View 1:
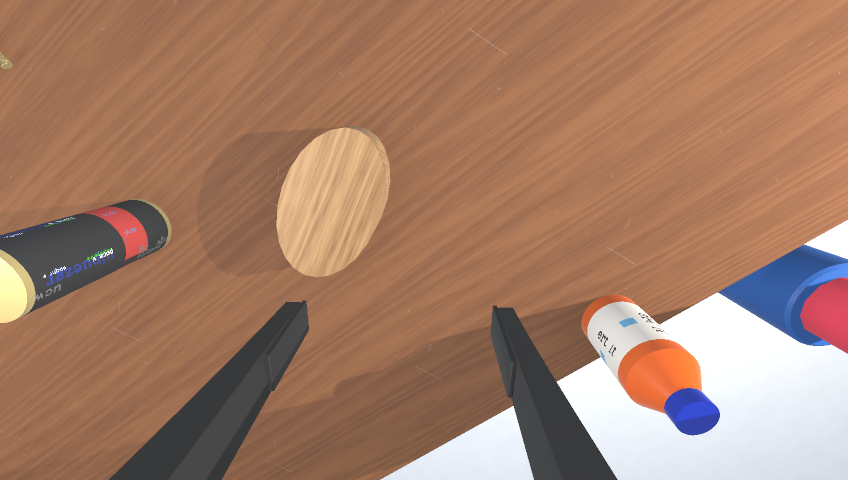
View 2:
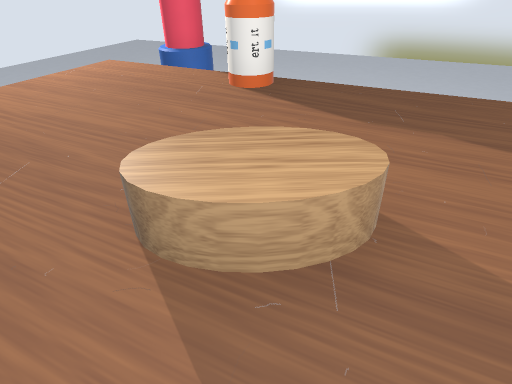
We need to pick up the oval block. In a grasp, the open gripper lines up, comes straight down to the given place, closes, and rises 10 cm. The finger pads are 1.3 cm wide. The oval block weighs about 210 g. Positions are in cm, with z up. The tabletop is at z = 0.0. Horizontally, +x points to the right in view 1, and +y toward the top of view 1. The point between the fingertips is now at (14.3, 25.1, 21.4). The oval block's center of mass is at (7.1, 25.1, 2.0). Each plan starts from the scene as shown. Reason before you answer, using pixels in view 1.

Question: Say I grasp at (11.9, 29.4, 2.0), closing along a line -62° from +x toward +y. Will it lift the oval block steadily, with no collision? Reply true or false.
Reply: Open fingertips: (366, 115) and (407, 188)
Their height above the table: 2.0 cm
Way in: clear.
The fingers overlap it by 1.9 cm from their tips.
They meet a corner or a slope.
That's too steep for friction to hold.
Answer: false

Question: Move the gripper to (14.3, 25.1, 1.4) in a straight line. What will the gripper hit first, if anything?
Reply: Path of the gripper's tip: (399, 317) to (417, 201)
Height above the table: 21.4 cm to 1.4 cm
After 17.5 cm, a finger hits the oval block at (373, 199).
Answer: The oval block

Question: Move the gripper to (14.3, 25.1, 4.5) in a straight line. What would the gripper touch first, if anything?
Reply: Path of the gripper's tip: (399, 317) to (416, 209)
Height above the table: 21.4 cm to 4.5 cm
Nothing is in the way.
Answer: Nothing
